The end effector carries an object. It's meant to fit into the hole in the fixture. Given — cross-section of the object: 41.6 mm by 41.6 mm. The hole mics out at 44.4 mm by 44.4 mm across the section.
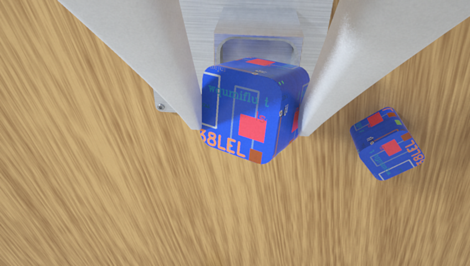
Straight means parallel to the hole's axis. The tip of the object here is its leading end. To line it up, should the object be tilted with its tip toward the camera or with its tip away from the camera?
Tilt it 15° with its tip toward the camera.

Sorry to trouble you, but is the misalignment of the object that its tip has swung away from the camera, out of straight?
Yes

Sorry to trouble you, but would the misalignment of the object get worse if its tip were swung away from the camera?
Yes

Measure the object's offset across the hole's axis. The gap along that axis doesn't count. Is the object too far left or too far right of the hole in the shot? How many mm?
Right, 8 mm

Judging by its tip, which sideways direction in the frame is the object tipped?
Right

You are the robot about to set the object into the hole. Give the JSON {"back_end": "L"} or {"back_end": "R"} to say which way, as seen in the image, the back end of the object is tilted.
{"back_end": "L"}

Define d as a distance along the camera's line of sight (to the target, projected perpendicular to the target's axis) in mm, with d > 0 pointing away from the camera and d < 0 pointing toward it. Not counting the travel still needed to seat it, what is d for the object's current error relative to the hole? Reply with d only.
3

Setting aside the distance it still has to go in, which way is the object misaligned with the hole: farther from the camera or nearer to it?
Farther

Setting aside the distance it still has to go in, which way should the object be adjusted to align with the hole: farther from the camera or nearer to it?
Nearer
